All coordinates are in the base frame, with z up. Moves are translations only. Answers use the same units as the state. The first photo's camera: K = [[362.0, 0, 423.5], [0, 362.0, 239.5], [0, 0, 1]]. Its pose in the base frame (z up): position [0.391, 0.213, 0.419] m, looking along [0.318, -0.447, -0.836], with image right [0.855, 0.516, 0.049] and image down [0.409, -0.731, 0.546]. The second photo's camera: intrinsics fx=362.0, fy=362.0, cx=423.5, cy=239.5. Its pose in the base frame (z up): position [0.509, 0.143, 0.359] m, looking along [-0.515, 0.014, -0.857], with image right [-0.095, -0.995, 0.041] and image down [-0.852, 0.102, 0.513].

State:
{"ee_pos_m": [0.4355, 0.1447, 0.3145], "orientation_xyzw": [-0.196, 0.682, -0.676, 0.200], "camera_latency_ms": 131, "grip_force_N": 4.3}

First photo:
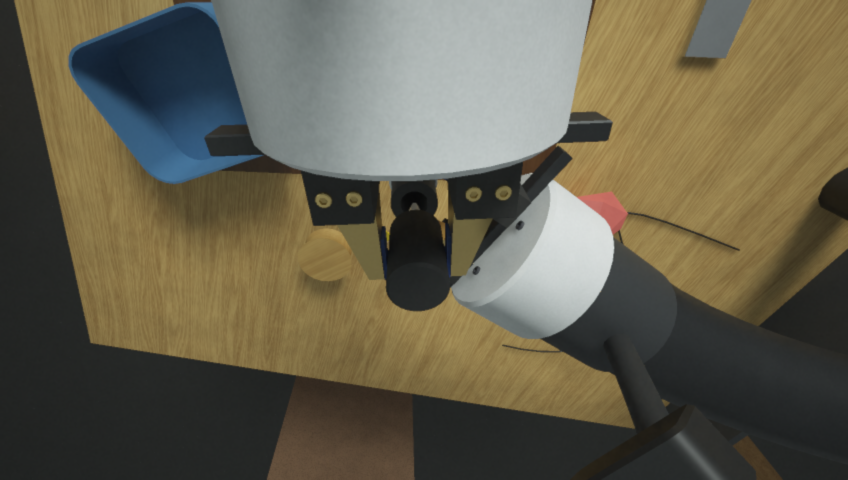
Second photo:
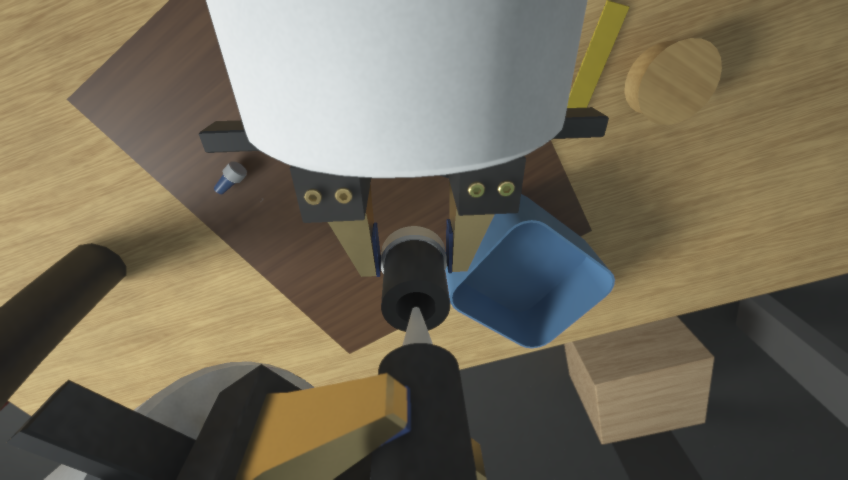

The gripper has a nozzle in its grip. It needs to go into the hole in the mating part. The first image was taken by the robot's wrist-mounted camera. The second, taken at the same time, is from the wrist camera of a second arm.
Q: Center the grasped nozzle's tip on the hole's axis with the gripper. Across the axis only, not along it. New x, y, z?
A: [0.4355, 0.1447, 0.3145]

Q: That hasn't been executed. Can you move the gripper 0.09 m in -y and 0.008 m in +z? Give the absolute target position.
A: [0.4355, 0.0547, 0.3225]

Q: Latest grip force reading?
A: 4.3 N
